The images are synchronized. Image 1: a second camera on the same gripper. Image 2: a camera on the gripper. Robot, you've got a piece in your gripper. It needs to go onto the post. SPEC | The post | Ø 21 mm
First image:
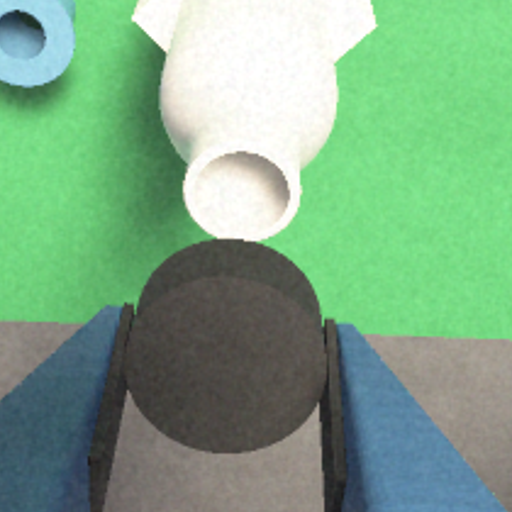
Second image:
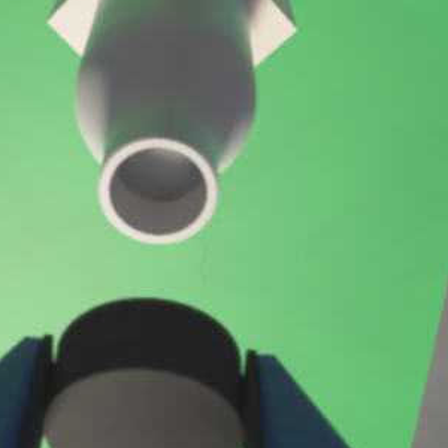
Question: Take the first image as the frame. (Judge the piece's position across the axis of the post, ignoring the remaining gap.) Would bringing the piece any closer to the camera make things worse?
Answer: Yes

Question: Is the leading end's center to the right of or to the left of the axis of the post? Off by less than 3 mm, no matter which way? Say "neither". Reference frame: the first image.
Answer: neither

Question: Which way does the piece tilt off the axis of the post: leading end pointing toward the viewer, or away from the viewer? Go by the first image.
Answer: away

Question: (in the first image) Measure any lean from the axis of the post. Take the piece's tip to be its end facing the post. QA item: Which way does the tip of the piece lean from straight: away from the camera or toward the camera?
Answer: The tip leans 10.2° away from the camera.

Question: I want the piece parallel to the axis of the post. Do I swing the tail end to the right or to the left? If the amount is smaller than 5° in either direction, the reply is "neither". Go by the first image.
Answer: neither
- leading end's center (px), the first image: [228, 323]
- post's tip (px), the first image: [241, 194]
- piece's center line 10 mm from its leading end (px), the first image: [226, 358]
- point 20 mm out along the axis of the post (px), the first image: [237, 256]
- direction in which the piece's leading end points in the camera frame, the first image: [0.02, -0.40, 0.91]
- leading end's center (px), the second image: [148, 362]
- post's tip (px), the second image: [158, 192]
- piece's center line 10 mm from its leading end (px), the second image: [144, 419]
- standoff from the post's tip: 42.8 mm
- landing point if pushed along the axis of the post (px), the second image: [159, 212]
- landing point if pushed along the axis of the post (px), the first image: [240, 175]

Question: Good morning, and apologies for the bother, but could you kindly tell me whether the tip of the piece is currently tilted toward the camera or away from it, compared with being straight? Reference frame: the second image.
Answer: Toward
